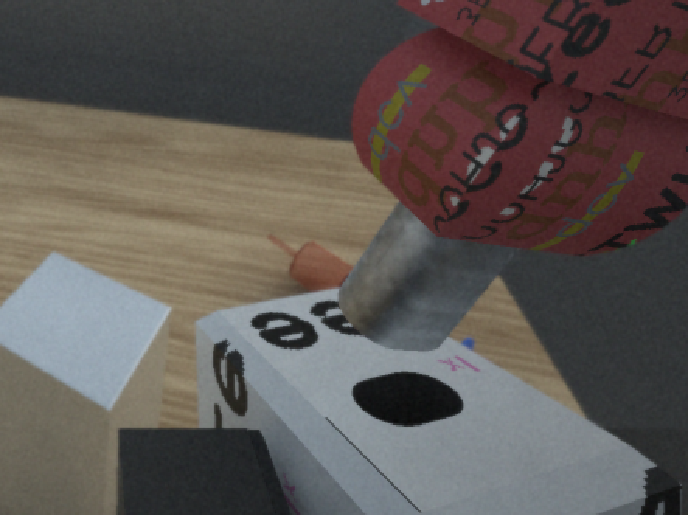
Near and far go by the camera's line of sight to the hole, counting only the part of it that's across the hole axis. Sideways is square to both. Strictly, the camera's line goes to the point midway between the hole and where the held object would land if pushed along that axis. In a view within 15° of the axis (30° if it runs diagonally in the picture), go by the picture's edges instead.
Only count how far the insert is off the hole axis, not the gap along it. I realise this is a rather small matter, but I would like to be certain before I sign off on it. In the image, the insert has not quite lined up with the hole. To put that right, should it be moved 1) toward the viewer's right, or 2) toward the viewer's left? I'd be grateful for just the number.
1
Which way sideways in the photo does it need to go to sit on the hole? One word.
right
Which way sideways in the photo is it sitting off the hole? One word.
left
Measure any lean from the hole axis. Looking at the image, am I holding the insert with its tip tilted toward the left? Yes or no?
Yes
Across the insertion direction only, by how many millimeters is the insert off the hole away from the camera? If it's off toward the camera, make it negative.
-4 mm
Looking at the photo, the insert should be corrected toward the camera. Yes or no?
No
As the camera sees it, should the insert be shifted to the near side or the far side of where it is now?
the far side
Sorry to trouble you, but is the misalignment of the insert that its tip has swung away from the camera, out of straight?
Yes
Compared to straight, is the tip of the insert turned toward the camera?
No
